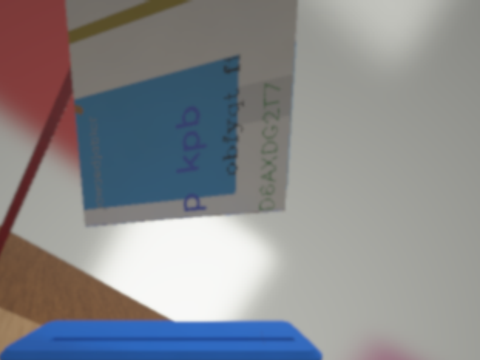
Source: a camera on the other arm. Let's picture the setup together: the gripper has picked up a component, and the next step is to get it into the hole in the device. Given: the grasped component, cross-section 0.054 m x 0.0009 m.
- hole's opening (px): [172, 339]
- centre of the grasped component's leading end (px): [173, 219]
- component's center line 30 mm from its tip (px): [169, 72]
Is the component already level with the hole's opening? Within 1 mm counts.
no
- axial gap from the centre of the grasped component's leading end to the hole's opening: 25.6 mm
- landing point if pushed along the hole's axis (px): [175, 322]
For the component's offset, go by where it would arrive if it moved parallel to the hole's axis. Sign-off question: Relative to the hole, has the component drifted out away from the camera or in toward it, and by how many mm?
Out away from the camera, 15.6 mm
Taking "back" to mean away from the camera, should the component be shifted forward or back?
forward
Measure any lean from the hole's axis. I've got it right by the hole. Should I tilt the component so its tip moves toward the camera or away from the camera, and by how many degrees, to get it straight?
Tip away from the camera, 7°
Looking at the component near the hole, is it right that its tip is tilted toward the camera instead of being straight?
Yes
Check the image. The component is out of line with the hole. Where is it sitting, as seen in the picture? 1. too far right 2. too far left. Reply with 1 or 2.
1
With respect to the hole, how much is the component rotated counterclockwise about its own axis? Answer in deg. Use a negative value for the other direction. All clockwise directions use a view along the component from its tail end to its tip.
-23
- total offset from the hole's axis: 15.6 mm
